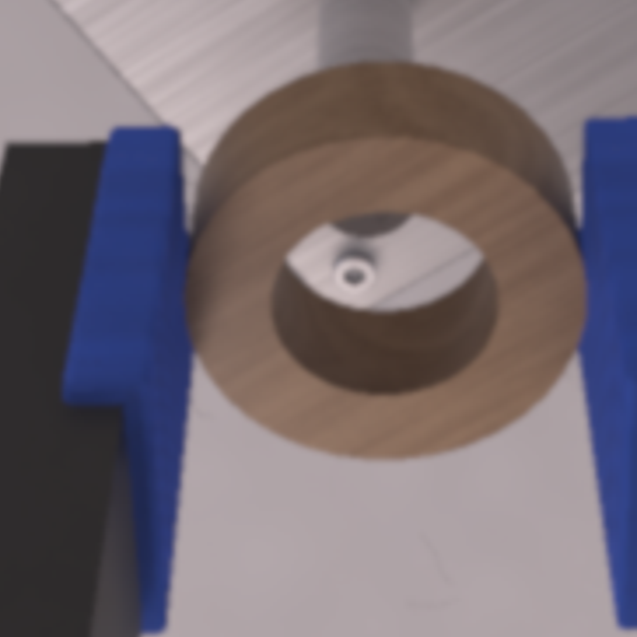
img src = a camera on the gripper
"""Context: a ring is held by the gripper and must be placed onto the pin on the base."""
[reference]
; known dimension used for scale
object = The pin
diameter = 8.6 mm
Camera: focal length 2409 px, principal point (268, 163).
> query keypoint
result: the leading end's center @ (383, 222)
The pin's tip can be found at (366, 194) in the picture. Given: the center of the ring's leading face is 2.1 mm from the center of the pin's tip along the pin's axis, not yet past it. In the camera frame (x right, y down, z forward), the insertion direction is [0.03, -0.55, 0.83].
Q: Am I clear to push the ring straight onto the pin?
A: Yes. It's lined up and straight, so guide it straight on.
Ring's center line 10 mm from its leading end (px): (384, 296)
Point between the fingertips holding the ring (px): (383, 237)
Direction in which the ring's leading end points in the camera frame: [0.03, -0.55, 0.83]
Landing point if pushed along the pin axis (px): (383, 207)
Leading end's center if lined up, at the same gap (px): (366, 209)
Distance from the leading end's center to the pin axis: 1.9 mm
